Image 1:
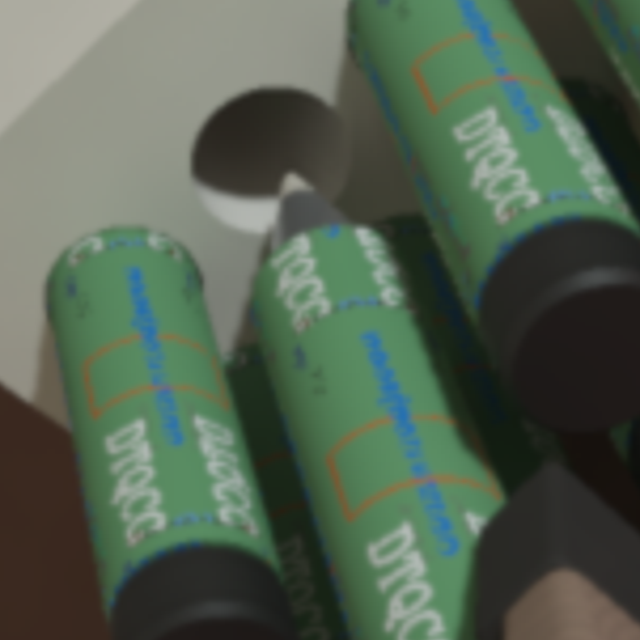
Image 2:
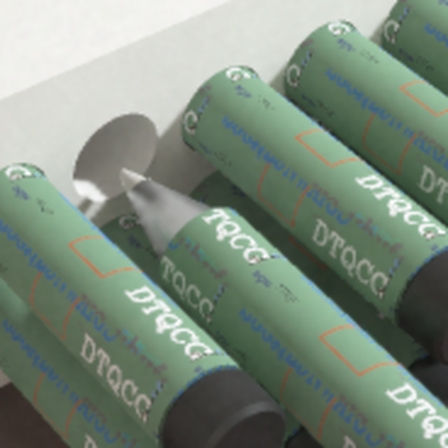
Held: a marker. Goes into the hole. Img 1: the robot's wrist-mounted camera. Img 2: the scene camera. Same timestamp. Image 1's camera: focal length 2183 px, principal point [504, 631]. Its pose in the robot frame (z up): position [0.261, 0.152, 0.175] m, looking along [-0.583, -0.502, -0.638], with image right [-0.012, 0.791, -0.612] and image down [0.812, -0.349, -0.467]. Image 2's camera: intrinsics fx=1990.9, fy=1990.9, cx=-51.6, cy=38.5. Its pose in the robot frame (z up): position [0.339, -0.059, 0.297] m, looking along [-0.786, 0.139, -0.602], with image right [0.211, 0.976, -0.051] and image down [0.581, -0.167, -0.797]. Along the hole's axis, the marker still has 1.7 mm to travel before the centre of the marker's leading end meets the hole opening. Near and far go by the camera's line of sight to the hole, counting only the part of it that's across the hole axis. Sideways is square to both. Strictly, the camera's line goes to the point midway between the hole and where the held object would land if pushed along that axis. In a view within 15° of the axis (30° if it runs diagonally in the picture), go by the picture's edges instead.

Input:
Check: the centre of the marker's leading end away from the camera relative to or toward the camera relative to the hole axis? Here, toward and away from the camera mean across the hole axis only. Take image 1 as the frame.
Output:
Away

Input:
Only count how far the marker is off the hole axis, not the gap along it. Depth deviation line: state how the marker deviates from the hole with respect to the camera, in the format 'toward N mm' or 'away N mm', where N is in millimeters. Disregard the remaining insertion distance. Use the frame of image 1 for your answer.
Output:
away 2.4 mm

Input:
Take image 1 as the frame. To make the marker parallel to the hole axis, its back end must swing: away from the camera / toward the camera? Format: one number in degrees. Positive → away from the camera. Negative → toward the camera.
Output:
-1

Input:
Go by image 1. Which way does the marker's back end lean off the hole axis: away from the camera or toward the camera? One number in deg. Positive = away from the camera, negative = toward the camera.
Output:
1

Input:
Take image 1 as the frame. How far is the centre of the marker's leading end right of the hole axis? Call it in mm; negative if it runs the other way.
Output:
1.3

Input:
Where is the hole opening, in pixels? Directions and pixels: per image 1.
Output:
[271, 161]

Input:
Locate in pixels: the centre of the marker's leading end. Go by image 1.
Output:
[290, 181]

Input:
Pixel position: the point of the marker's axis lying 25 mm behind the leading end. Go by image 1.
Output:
[333, 298]

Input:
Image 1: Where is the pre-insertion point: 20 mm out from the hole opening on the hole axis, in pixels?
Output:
[302, 249]

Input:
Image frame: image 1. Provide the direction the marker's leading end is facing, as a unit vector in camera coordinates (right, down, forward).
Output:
[-0.26, -0.67, 0.70]

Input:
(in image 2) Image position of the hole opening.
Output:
[116, 157]

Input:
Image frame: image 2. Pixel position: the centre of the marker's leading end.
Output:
[122, 173]

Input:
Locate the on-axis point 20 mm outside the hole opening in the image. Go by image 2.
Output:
[180, 216]

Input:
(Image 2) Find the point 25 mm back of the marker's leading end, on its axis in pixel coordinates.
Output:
[202, 250]

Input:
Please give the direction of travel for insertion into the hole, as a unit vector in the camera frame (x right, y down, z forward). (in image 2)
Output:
[-0.52, -0.49, 0.70]

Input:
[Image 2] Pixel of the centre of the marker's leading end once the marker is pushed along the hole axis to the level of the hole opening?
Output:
[116, 168]

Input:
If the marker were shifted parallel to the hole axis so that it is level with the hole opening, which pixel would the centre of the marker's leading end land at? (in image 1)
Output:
[288, 173]
